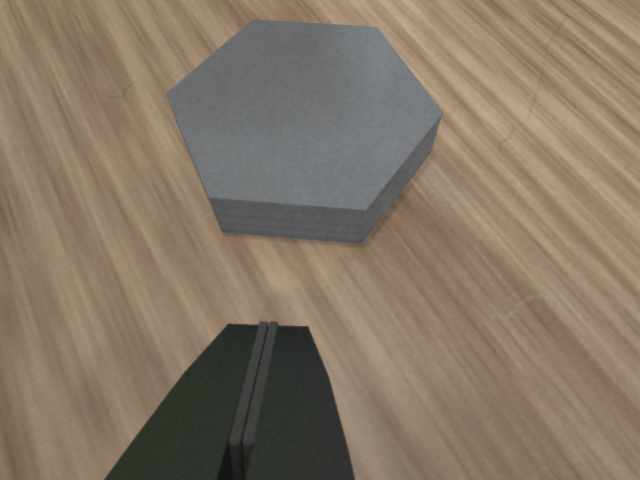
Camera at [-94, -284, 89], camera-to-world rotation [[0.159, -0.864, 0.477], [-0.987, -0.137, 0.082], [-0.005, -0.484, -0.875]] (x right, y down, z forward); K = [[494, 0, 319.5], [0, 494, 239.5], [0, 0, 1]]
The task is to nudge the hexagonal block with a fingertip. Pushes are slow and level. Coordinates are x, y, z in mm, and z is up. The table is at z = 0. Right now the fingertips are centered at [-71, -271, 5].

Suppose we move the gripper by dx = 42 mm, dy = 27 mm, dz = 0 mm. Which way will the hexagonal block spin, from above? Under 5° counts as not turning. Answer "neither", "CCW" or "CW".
CW

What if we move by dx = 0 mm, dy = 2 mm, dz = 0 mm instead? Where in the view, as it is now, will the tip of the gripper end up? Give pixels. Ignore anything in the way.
[258, 342]
